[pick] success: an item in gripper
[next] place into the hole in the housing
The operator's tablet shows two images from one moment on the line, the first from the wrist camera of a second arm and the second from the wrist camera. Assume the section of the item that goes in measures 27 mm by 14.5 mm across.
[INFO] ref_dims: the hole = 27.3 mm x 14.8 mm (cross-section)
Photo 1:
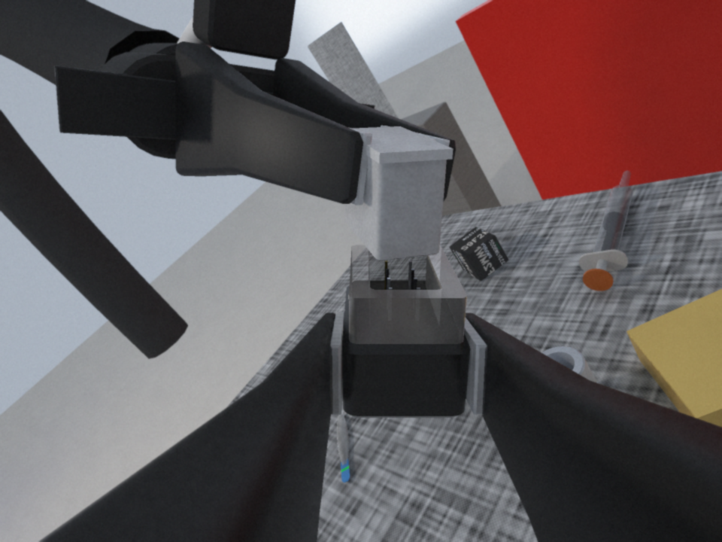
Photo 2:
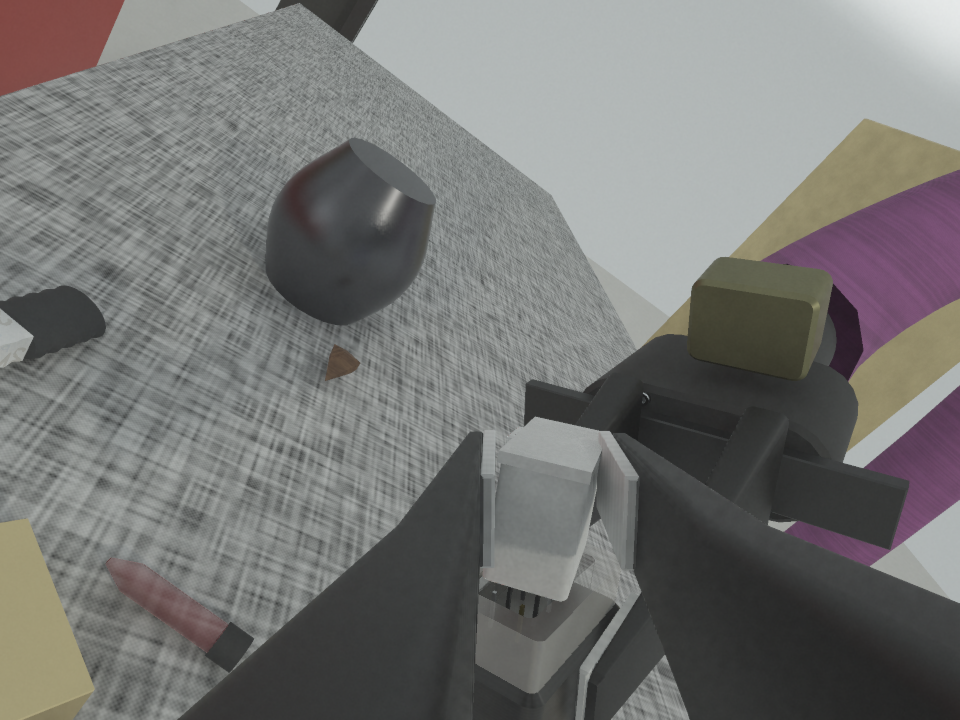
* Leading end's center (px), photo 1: [388, 235]
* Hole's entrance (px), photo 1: [401, 267]
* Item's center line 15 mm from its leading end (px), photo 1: [390, 172]
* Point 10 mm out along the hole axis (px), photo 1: [402, 225]
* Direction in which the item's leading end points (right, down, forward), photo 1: [-0.01, 0.91, 0.42]
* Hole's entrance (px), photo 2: [533, 571]
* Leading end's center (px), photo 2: [538, 558]
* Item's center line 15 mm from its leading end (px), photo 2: [552, 480]
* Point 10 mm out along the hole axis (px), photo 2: [540, 524]
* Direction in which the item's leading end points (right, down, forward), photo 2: [-0.15, 0.98, 0.15]
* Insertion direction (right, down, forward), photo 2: [-0.11, 0.97, 0.23]
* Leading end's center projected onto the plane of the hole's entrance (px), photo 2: [534, 588]
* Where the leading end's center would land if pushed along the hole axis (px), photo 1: [387, 260]

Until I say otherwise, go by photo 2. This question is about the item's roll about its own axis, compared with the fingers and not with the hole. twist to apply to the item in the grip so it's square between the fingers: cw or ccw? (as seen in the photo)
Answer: ccw

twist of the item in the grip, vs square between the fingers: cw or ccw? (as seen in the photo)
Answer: cw

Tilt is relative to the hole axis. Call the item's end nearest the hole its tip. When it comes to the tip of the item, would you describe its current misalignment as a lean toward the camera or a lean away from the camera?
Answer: Toward

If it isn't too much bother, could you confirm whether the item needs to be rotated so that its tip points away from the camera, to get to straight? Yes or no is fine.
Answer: Yes

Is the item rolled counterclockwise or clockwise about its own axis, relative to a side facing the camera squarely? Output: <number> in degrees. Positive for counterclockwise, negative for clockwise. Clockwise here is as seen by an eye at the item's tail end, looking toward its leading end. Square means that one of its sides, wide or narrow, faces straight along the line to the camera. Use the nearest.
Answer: -7

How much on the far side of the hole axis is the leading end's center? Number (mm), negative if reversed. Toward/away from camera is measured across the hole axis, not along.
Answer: -5.6

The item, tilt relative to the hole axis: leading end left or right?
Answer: Left

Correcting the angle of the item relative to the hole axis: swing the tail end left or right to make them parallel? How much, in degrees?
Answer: 2° left

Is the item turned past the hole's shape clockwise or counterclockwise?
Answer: counterclockwise

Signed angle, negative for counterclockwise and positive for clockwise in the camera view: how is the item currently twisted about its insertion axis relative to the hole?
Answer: -17°

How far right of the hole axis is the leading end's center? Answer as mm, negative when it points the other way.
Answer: +0.5

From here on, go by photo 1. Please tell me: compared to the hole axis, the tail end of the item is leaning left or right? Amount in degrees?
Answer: 1° right
